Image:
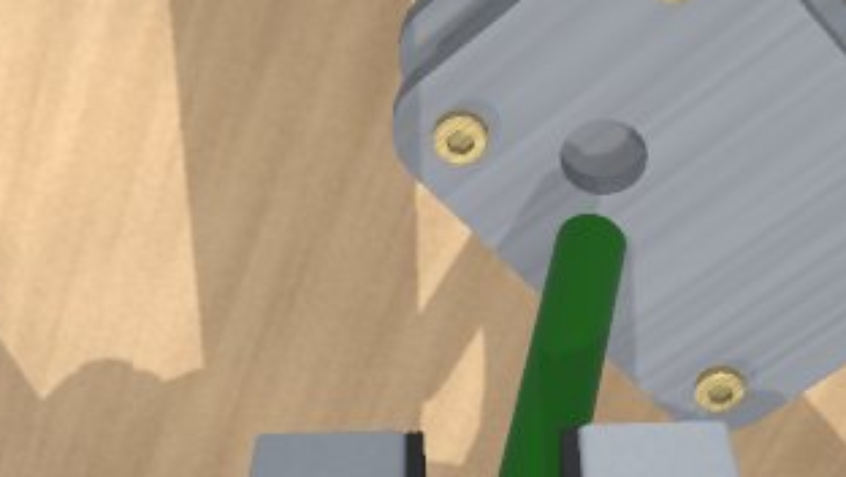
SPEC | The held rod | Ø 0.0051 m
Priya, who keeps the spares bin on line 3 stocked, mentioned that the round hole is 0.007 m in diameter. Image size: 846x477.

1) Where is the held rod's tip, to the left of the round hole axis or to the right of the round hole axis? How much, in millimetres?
left, 1.2 mm
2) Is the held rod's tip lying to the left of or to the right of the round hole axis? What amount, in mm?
left, 1.2 mm
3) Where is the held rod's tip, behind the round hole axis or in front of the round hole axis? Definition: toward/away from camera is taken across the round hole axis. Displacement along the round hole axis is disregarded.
in front
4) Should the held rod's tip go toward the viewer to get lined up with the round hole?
no
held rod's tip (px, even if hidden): (592, 238)
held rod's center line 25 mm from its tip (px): (542, 463)
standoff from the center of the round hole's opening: 16.1 mm
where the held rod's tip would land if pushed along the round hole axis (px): (585, 121)
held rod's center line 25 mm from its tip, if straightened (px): (604, 465)
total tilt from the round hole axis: 9°
